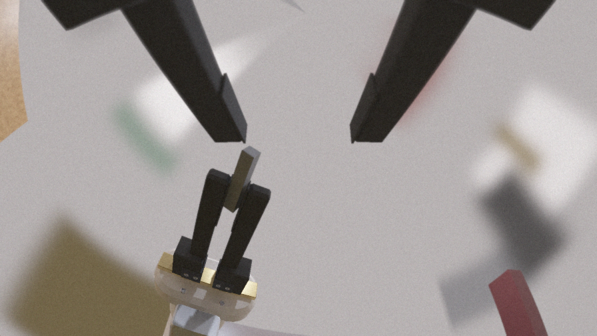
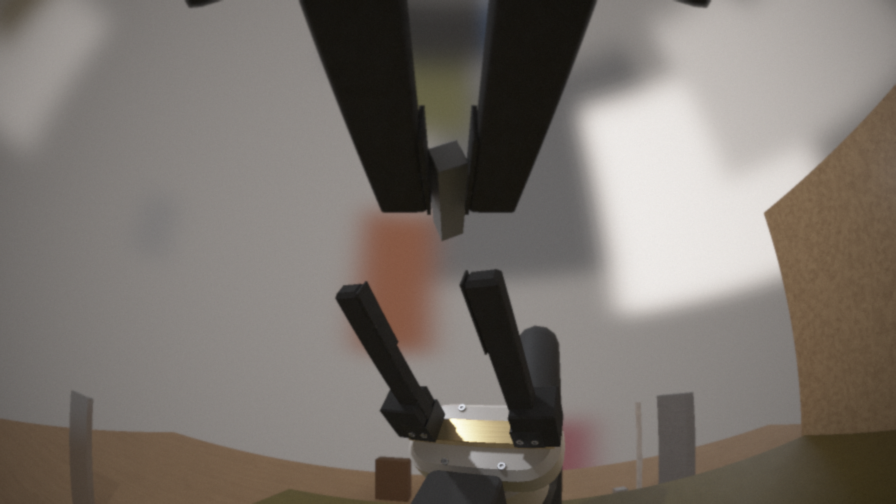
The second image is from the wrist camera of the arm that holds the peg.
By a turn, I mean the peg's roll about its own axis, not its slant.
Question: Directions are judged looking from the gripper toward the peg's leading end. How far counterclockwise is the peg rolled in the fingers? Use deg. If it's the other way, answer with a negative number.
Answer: 22
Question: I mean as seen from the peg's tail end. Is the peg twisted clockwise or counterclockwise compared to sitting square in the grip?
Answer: Counterclockwise
